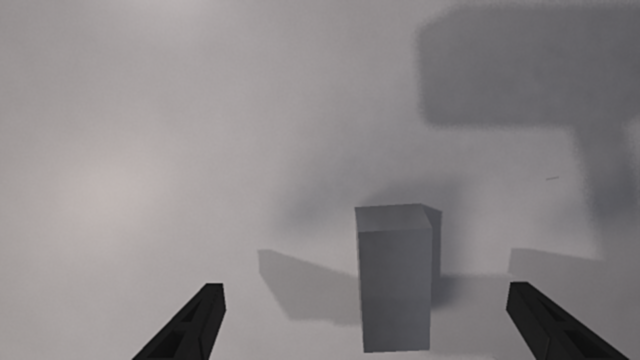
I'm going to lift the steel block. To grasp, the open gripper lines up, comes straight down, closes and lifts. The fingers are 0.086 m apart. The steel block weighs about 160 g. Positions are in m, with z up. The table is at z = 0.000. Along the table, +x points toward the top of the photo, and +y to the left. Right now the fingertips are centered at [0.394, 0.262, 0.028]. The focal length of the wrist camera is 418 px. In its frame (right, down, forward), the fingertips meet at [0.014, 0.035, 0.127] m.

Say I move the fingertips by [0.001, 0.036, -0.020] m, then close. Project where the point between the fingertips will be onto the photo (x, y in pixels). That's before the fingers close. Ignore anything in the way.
[259, 257]

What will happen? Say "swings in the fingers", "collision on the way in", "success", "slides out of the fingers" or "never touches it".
collision on the way in

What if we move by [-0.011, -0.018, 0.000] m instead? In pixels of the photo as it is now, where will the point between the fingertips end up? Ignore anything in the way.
[421, 325]

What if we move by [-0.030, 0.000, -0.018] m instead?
[358, 333]

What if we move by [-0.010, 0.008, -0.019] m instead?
[337, 287]
